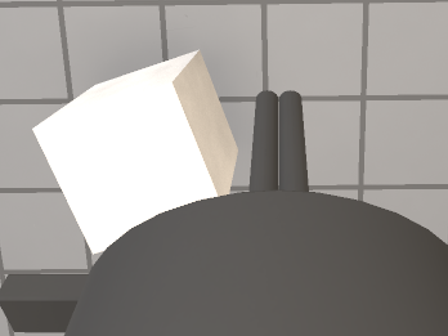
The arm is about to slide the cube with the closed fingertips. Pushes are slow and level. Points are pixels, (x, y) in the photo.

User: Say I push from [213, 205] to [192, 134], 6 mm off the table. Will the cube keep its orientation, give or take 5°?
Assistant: No
